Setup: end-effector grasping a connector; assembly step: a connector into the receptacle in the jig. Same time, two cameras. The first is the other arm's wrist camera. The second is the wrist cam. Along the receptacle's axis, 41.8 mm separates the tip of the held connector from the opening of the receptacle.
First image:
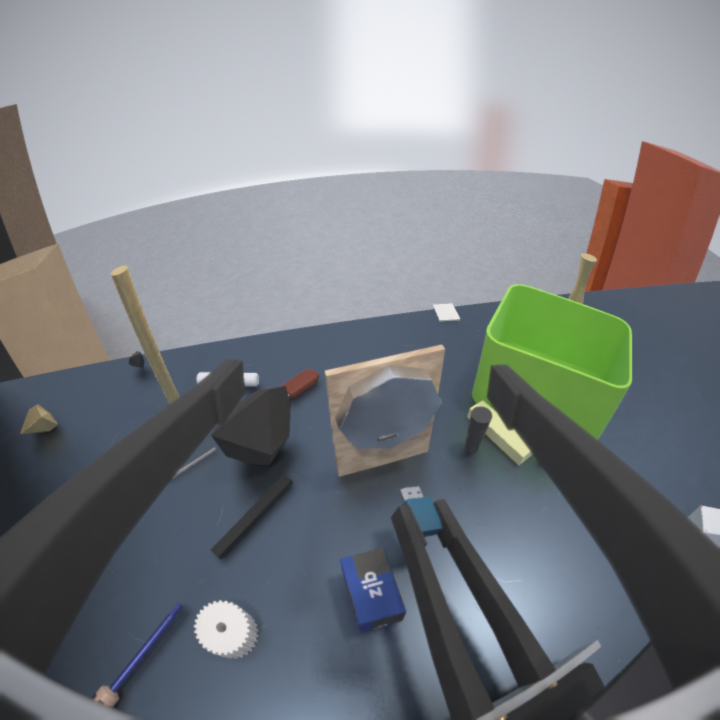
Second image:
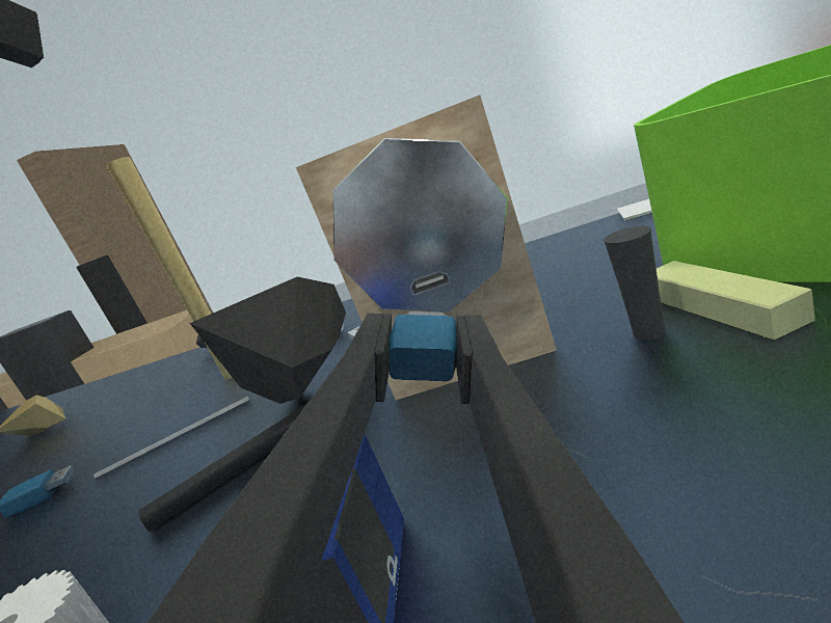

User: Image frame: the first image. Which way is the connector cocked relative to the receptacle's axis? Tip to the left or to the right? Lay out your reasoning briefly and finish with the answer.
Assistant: Tip at x=410, y=488
30 mm back along its center line: x=427, y=532
If it were straight, that would be at x=429, y=531
The difference has a component of 1.9 px to the left
At about 1.81 px/mm, that's 1.9 / 1.81 = 1.0 mm
Its rear end leans asin(1.0 / 30) = 2° that way, so its tip points to the right
Answer: Right
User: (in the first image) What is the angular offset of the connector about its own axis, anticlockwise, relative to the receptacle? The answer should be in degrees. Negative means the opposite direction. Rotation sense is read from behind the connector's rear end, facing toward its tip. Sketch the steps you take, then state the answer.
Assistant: Across its tip, its midline runs from x=400, y=489 to x=420, y=488
Matched to the receptacle, that would run from x=399, y=492 to x=421, y=485
So it's rolled about 21° clockwise
Answer: -21
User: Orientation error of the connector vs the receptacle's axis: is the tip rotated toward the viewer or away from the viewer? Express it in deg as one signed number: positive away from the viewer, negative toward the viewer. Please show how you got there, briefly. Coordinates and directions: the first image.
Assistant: If it were straight, the connector would be seen about 64° from end-on
It's seen about 64° from end-on
Its rear end leans 64 - 64 = 0°
Answer: 0
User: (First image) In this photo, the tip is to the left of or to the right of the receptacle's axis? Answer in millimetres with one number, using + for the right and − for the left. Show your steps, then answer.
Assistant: Tip at x=410, y=488, receptacle at x=387, y=437
Gap along the axis ≈ 41.8 mm
Pushed straight in, it lands at x=386, y=436
Its miss has a component of 0.1 px to the left
Scale that way ≈ 1.53 px/mm
Offset = 0.1 / 1.53 = 0.1 mm
Answer: -0.1
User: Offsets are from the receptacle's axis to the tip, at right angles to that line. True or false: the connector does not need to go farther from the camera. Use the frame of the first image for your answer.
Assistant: False
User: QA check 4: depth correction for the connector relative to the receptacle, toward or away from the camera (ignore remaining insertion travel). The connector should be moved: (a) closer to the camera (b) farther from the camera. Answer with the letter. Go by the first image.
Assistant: b
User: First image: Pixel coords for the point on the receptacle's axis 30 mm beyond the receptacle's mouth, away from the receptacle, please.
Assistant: x=403, y=473
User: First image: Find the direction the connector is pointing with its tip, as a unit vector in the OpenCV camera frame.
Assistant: [-0.26, -0.64, 0.72]
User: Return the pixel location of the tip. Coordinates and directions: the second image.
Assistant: x=426, y=318
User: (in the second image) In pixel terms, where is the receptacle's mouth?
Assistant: x=429, y=282
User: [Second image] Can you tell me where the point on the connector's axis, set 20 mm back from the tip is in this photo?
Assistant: x=423, y=346
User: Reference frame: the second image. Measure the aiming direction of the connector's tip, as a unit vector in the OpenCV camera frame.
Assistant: [0.06, -0.36, 0.93]
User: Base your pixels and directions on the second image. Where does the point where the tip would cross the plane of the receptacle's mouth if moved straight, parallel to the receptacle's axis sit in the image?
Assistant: x=427, y=280
